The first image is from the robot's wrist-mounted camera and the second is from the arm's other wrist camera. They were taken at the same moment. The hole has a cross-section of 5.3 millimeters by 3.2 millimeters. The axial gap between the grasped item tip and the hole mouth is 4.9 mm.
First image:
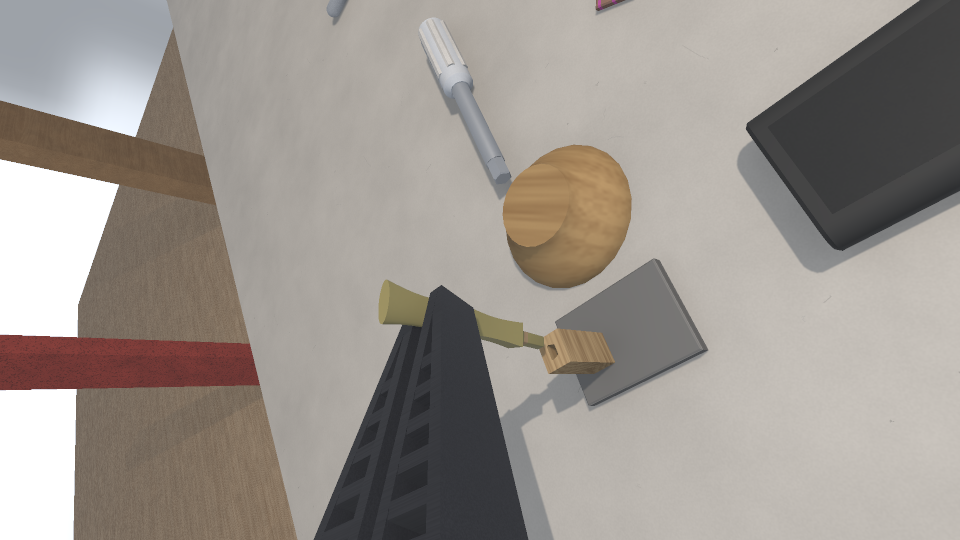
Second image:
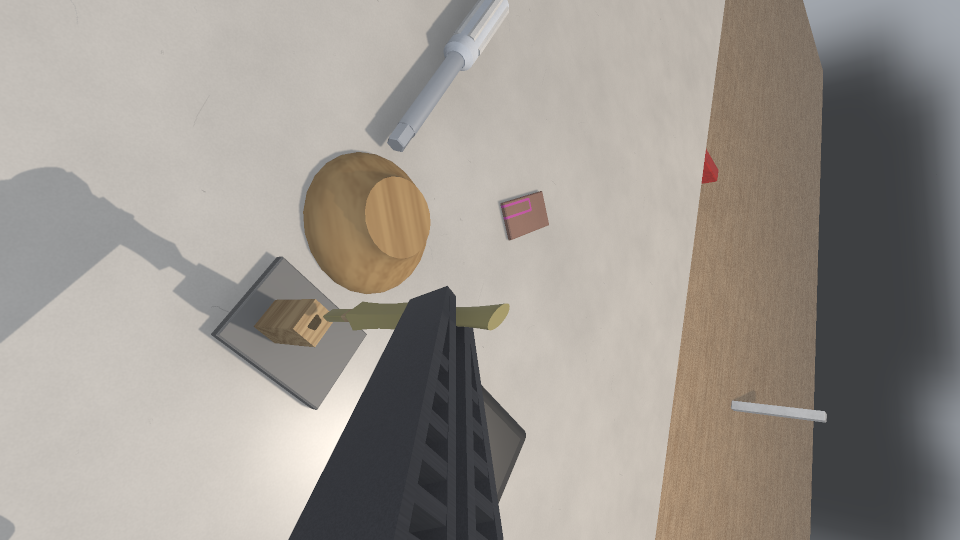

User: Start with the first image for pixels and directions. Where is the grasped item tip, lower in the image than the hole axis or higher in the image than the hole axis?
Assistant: Higher

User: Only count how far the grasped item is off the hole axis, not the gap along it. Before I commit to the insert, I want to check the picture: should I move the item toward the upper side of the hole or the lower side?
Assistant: Move it toward the lower side in the picture.

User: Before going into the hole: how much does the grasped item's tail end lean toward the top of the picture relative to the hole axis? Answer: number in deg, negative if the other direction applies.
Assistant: 6

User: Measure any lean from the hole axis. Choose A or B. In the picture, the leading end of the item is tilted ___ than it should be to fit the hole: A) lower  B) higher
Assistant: A

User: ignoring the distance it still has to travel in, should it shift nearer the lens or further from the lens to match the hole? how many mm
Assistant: nearer the lens, 1.4 mm

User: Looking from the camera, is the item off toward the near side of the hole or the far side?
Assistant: Far side

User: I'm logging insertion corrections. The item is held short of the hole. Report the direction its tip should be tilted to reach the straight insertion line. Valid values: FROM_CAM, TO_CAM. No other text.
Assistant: TO_CAM

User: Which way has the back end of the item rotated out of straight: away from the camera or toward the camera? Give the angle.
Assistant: Toward the camera, 2°

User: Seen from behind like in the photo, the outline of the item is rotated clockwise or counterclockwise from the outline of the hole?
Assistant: clockwise

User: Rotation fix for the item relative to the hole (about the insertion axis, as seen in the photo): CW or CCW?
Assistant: CCW

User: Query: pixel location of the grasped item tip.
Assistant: [540, 342]

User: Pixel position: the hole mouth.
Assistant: [552, 351]

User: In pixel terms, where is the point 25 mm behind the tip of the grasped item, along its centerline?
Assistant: [491, 329]

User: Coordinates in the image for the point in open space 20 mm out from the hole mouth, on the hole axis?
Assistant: [513, 349]

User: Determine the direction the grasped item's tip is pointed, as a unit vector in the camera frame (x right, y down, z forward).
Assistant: [0.66, 0.26, 0.70]

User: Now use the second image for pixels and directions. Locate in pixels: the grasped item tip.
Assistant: [329, 315]

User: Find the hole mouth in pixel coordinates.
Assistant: [315, 323]

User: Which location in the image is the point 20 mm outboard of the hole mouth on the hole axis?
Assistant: [350, 324]

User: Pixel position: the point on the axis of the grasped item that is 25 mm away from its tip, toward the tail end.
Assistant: [384, 316]

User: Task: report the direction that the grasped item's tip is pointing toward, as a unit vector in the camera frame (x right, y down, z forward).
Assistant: [-0.81, 0.06, 0.58]

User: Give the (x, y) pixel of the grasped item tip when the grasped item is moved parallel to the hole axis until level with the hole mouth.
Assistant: [321, 315]

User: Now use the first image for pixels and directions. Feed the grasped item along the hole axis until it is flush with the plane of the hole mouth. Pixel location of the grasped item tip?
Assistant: [549, 342]

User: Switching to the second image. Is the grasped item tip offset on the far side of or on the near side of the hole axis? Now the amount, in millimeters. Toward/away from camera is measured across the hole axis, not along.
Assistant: 1.9 mm to the far side
